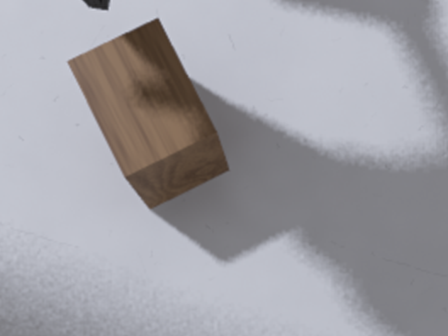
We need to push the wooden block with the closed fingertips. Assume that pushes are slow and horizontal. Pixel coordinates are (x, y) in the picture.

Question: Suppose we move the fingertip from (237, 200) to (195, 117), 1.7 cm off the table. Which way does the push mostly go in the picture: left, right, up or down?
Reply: up

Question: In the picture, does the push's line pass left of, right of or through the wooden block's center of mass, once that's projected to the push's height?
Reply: Right of it

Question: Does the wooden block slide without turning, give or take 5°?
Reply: No.
